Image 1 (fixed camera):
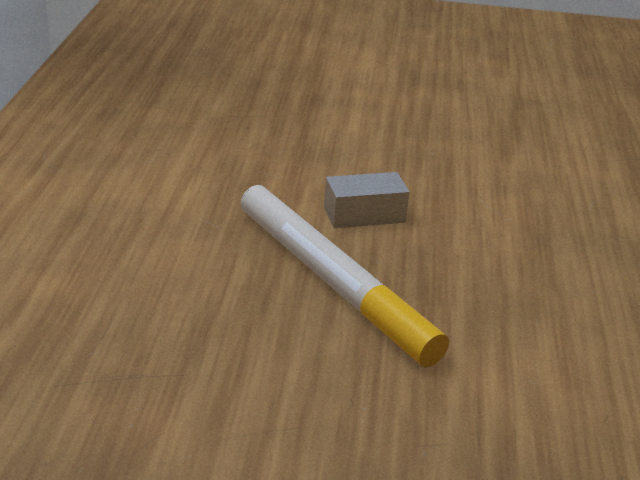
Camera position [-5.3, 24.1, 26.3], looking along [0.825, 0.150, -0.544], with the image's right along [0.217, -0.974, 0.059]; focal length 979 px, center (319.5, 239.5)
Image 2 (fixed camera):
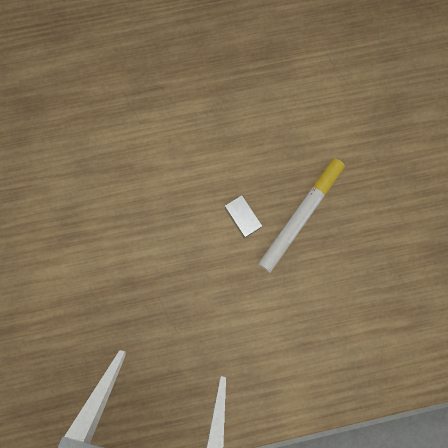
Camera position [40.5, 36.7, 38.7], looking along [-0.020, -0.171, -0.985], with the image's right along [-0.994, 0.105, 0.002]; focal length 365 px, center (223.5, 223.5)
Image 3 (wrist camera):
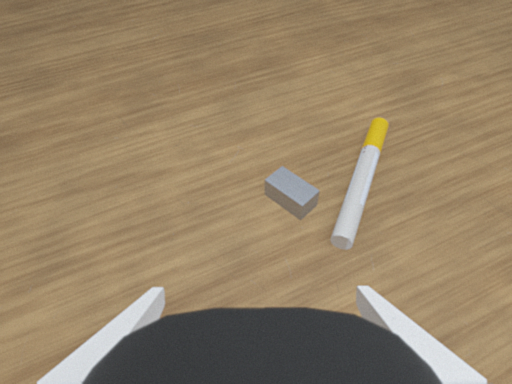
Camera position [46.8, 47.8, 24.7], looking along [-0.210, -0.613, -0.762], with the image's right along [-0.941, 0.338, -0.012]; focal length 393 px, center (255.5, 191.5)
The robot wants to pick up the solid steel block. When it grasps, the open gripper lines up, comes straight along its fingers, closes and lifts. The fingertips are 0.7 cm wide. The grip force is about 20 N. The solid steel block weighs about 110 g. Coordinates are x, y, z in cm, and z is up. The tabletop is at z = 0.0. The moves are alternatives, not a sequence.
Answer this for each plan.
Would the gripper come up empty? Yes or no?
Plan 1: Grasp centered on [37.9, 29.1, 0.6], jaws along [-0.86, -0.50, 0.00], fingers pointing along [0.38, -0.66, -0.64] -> No
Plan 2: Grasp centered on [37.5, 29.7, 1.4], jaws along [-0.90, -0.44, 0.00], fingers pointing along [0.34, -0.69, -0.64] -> No
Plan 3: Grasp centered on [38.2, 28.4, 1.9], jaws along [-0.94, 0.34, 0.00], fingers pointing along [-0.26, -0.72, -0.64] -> Yes
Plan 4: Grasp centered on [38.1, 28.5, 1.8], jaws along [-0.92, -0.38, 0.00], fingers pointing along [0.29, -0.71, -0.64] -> No
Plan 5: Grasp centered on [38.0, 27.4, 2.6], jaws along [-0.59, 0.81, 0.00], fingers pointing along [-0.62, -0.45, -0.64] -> Yes
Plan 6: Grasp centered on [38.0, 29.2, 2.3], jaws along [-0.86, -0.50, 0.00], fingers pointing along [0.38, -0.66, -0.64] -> Yes
